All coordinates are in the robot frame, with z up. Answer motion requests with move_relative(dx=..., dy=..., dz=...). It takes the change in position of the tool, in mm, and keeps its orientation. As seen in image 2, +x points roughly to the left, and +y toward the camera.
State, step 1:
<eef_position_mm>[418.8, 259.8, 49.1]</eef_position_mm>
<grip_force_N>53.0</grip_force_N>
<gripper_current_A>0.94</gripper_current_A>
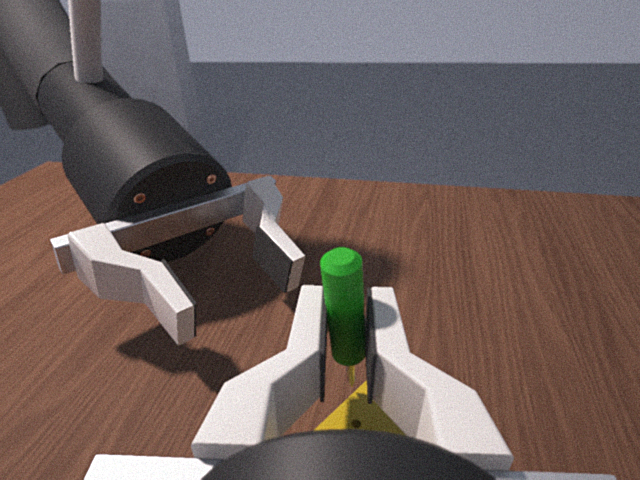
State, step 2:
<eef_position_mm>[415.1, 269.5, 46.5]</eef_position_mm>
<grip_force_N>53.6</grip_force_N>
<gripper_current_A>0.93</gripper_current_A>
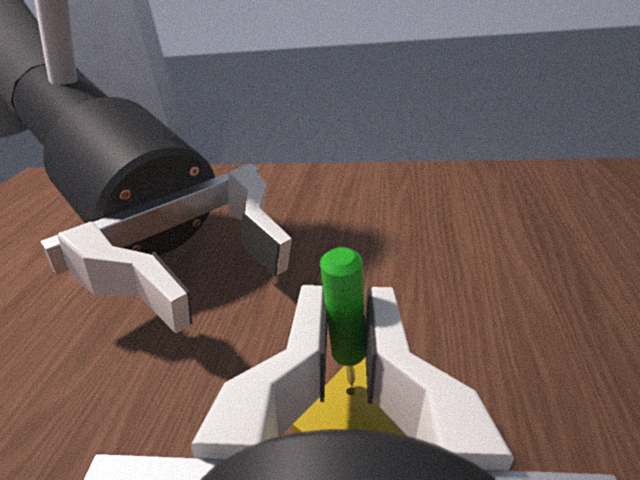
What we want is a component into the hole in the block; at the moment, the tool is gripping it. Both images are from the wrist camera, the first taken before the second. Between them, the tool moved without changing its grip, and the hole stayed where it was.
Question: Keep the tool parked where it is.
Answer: move_relative(dx=0.0, dy=0.0, dz=0.0)
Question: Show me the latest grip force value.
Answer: 53.6 N
